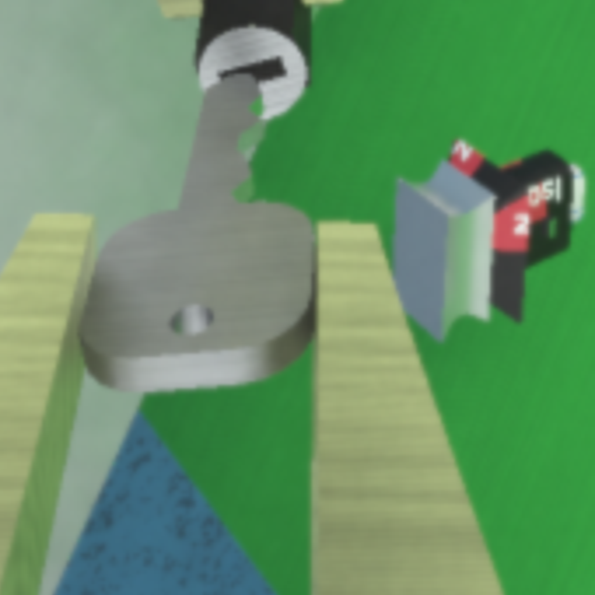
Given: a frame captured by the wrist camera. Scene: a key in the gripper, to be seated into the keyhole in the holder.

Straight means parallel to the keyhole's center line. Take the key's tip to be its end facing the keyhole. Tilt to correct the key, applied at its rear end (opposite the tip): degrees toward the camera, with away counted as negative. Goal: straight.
-7°
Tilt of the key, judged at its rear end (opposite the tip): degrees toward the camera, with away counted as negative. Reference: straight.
7°
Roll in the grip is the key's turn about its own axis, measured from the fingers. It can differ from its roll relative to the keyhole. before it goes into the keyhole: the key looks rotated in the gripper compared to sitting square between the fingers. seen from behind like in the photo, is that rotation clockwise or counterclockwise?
counterclockwise
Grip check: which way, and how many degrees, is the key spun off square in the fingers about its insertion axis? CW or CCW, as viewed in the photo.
CCW 9°
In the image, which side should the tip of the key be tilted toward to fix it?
Left
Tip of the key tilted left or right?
Right
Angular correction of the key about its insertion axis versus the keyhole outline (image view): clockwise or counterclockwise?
counterclockwise
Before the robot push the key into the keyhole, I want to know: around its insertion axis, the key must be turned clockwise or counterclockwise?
Counterclockwise
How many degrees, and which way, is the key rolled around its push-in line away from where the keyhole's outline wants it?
10° clockwise.
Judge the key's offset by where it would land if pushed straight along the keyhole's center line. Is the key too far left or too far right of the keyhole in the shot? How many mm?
Left, 1.4 mm
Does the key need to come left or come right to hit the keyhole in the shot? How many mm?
Right, 1.4 mm
